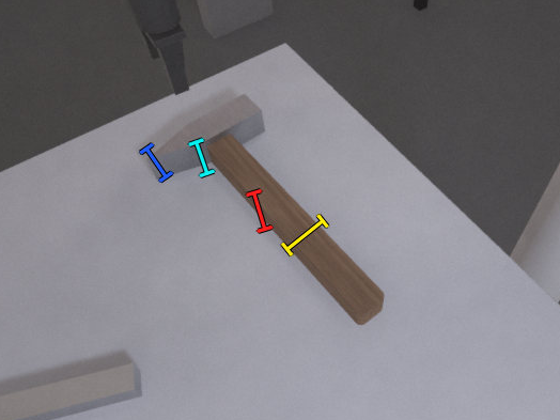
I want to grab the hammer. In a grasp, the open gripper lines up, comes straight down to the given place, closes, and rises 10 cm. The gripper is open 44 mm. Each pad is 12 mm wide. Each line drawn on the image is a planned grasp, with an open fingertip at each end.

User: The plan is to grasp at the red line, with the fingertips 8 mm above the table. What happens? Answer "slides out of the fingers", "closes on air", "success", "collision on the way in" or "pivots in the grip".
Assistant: collision on the way in
